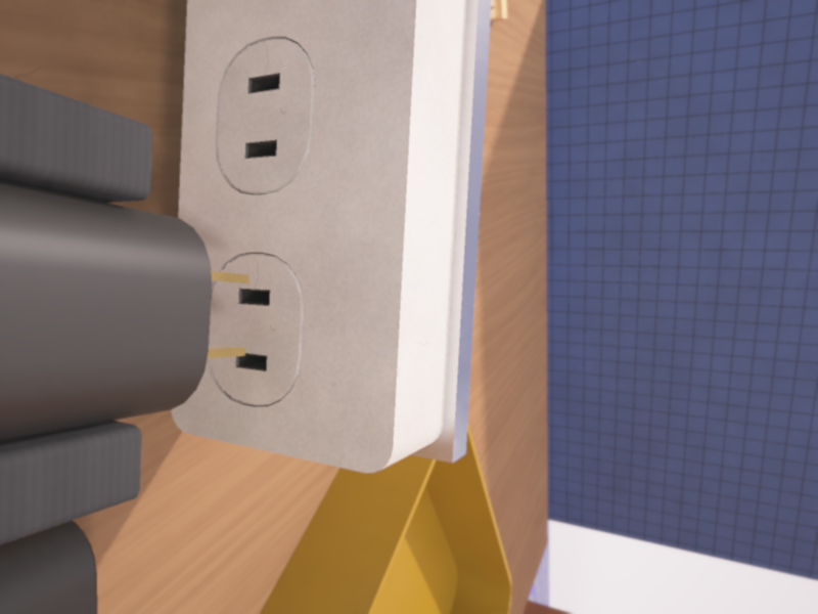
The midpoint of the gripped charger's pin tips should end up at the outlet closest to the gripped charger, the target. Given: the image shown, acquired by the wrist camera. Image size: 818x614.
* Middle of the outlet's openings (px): [252, 329]
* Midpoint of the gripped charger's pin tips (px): [234, 314]
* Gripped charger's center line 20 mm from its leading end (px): [138, 312]
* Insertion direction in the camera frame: [0.45, 0.00, 0.90]
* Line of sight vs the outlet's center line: 42°
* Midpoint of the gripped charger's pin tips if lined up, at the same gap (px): [219, 330]
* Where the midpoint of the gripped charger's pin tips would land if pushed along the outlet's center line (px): [267, 314]

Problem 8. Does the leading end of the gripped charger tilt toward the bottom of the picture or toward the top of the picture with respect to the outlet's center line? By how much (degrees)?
1° down

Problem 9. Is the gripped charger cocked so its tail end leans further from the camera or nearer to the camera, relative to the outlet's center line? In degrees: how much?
1° nearer

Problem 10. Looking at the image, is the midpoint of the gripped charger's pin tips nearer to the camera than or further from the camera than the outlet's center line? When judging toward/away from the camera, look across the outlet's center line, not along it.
Nearer

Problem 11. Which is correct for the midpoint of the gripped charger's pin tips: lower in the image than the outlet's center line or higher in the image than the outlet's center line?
Higher
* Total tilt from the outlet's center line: 2°
